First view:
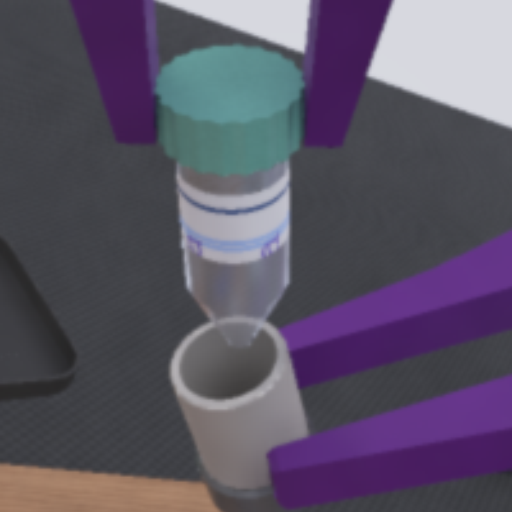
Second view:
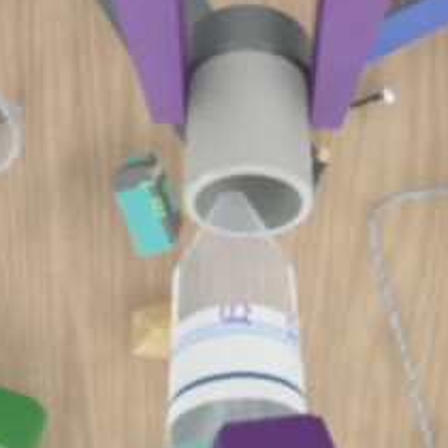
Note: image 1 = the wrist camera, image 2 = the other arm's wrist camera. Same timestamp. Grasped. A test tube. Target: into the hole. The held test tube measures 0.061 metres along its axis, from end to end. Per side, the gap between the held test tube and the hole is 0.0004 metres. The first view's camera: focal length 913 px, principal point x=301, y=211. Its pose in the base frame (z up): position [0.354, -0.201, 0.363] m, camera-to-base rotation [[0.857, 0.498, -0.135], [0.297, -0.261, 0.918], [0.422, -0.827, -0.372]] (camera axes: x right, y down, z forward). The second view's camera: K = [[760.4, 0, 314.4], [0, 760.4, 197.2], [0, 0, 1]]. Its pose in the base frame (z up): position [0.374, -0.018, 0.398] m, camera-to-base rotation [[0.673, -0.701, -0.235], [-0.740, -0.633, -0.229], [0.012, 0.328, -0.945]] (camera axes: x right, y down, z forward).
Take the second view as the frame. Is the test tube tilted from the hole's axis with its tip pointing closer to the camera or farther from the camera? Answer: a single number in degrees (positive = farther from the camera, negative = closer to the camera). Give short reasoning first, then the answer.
If it were straight, the test tube would be seen about 57° from end-on
It's seen about 47° from end-on
Its back end leans 57 - 47 = 10° closer to the camera, so its tip points farther from the camera
Final answer: 10
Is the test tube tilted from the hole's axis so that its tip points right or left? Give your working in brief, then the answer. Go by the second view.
Tip at x=232, y=200
30 mm back along its center line: x=235, y=340
If it were straight, that would be at x=230, y=355
The difference has a component of 5.8 px right
At about 6.33 px/mm, that's 5.8 / 6.33 = 0.9 mm
Its back end leans asin(0.9 / 30) = 2° that way, so its tip points left
Final answer: Left
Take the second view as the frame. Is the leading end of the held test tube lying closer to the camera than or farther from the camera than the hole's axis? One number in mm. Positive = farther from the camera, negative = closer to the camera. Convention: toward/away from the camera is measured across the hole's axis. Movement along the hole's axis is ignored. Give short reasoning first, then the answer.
The second view: tip at x=232, y=200, hole at x=248, y=205
The first view: tip at x=240, y=339, hole at x=228, y=359
Let g be the gap along the axis, d the offset away from the second view's camera, and s the offset to the right in the second view
s ≈ -3.1 mm
In the second view it looks -0.9 mm out along the axis: 0.84 g + 0.54 d + 0.01 s = -0.9
In the first view it looks 3.6 mm across the axis (right is positive): -1.0 d = 3.6
Solving: g = 1.3 mm, d = -3.6 mm
Final answer: -3.6
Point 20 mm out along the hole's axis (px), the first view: x=206, y=291
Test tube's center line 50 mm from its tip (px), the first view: x=232, y=139
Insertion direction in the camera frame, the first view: [0.16, 0.75, 0.64]
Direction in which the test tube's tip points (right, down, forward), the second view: [-0.09, -0.73, 0.68]
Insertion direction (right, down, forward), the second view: [-0.05, -0.83, 0.55]
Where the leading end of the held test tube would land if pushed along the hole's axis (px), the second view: x=232, y=194
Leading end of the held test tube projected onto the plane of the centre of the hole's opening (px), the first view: x=241, y=343
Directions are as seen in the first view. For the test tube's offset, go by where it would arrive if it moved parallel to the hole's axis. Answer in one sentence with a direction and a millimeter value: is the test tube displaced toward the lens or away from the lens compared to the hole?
It is displaced 3.1 mm away from the lens.
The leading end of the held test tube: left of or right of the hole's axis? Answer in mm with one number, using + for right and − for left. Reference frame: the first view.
3.6
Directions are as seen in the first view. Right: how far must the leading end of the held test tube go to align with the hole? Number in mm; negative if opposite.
-3.6
